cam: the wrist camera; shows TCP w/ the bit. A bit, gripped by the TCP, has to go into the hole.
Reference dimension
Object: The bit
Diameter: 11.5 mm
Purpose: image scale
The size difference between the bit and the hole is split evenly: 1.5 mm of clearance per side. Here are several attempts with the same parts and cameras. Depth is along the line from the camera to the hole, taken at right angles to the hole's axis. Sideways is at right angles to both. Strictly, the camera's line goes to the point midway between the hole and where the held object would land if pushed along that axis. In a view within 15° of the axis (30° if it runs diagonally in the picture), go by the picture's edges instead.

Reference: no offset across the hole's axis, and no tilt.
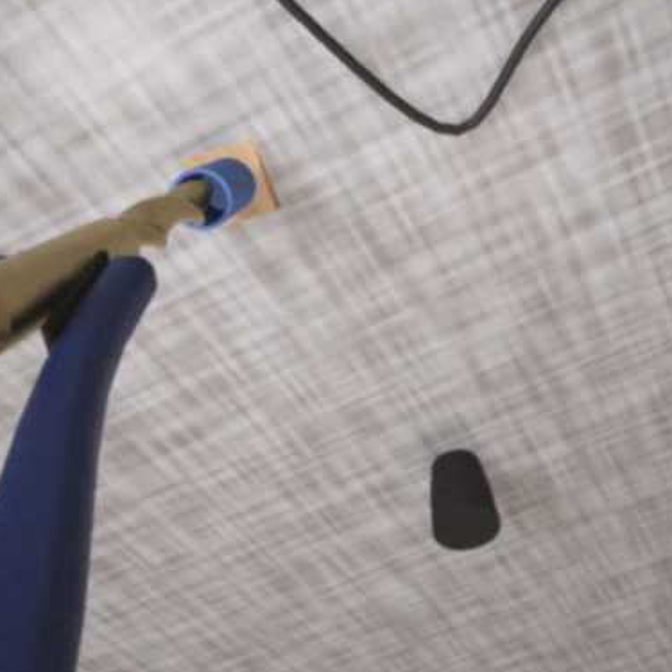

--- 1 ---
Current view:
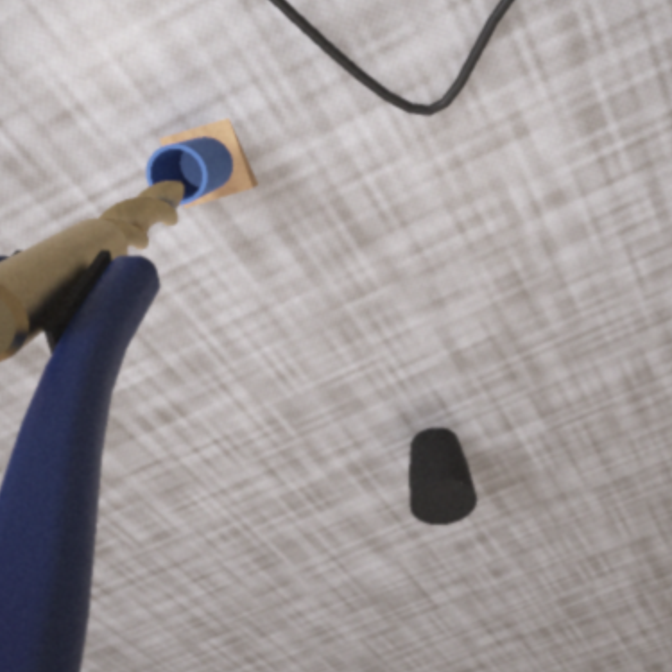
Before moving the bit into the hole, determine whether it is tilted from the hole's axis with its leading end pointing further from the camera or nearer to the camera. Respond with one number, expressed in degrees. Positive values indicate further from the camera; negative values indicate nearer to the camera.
+5
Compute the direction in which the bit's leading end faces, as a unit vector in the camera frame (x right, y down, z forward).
[-0.09, -0.22, 0.97]
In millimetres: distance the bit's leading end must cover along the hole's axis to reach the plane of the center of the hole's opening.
9.4 mm
